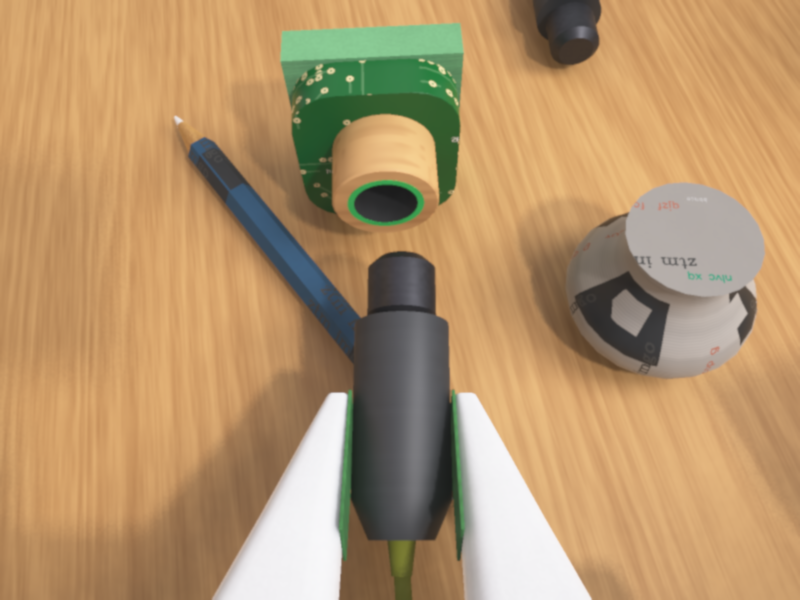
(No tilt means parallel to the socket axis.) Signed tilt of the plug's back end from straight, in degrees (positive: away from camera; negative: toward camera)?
+9°
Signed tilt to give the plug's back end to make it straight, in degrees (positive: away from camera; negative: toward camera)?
-9°
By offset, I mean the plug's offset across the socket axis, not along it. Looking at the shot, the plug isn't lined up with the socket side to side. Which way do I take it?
Left
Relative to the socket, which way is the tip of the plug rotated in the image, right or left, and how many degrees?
Right, 2 degrees
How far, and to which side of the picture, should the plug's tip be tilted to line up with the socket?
2° to the left
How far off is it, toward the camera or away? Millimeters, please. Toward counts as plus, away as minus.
+2.7 mm
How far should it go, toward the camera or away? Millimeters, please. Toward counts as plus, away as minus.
-2.7 mm
